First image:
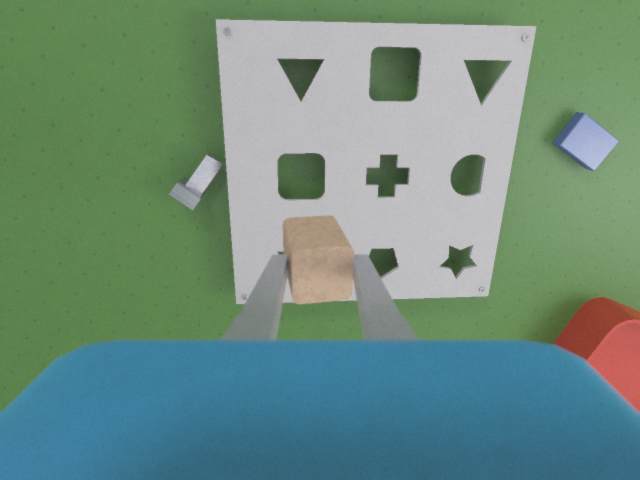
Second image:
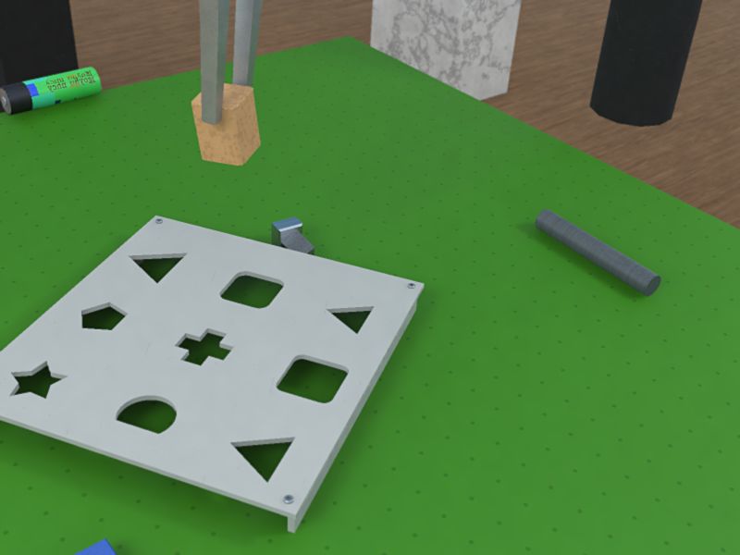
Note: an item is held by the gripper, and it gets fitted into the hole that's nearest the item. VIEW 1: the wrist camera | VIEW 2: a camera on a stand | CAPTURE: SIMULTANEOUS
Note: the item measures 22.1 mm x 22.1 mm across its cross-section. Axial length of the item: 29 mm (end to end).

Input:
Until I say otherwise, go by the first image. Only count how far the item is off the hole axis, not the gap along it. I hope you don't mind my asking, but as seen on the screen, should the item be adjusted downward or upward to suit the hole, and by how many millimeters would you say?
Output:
Upward, 9.1 mm

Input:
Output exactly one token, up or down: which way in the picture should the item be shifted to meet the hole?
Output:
up

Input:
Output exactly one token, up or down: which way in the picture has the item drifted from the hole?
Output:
down

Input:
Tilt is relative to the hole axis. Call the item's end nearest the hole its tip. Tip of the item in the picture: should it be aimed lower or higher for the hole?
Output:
lower

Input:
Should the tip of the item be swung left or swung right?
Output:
It should be swung right.
